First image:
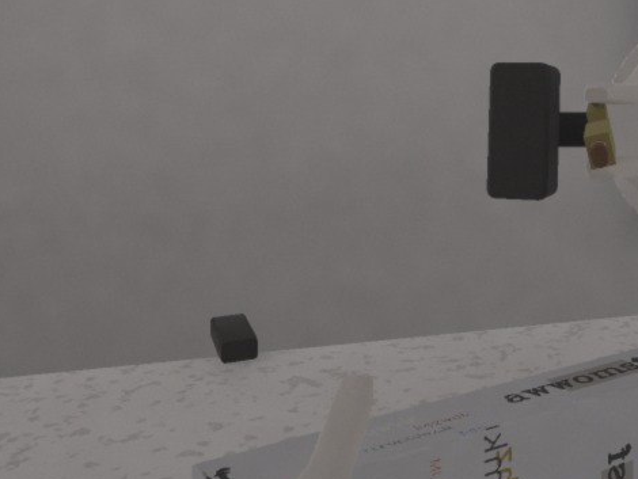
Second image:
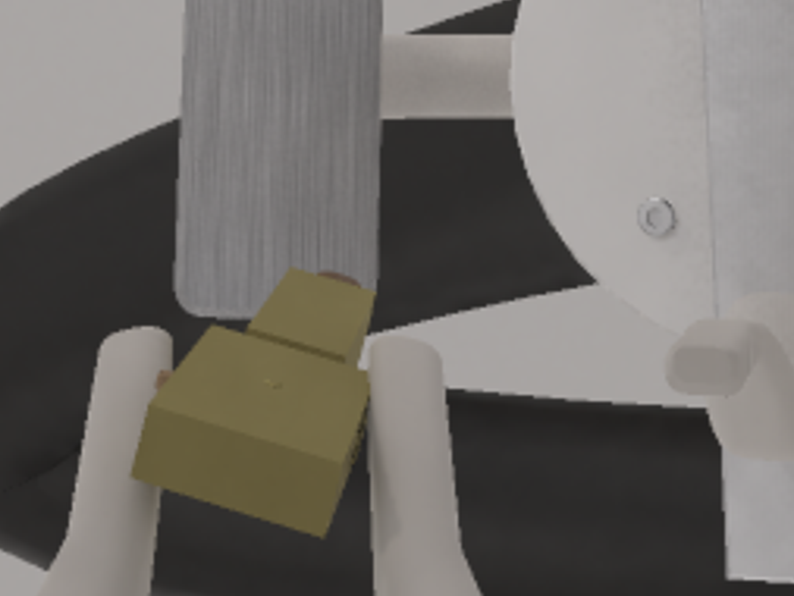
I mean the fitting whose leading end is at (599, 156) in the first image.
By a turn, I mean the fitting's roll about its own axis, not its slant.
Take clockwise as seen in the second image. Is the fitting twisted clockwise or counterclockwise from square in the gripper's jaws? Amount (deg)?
Clockwise, 12°
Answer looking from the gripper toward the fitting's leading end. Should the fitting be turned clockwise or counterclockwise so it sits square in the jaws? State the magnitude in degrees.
Counterclockwise, 12°
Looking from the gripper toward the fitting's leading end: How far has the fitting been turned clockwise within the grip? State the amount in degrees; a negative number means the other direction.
+12
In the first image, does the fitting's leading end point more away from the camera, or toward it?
Toward
